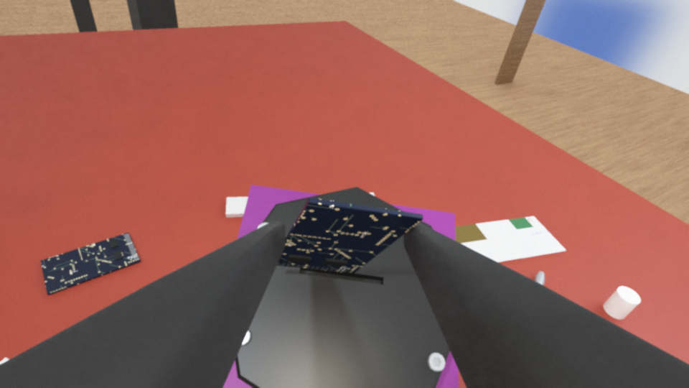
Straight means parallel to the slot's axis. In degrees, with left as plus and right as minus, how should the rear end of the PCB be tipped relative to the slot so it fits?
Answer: +14°
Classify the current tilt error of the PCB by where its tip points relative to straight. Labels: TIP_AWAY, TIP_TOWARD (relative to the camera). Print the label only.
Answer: TIP_TOWARD
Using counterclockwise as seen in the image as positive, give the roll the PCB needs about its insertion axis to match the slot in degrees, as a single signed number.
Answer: -6
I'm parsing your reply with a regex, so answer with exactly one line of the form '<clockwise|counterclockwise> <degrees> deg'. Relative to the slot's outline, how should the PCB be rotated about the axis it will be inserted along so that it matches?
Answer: clockwise 6 deg
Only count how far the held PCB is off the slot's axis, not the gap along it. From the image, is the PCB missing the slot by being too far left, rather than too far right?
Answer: Yes
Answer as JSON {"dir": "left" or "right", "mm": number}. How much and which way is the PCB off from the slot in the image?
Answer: {"dir": "left", "mm": 12}
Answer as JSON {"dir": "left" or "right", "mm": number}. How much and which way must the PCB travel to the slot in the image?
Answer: {"dir": "right", "mm": 12}
